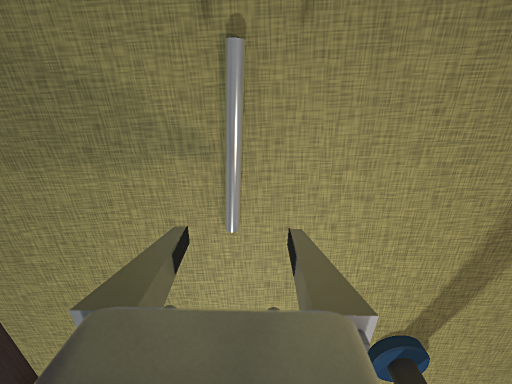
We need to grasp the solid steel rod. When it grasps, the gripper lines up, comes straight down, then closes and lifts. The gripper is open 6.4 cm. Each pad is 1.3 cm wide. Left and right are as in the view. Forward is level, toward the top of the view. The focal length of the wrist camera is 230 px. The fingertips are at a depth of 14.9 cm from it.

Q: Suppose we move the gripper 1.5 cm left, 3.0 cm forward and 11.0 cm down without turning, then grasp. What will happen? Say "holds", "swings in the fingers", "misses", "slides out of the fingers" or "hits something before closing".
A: holds
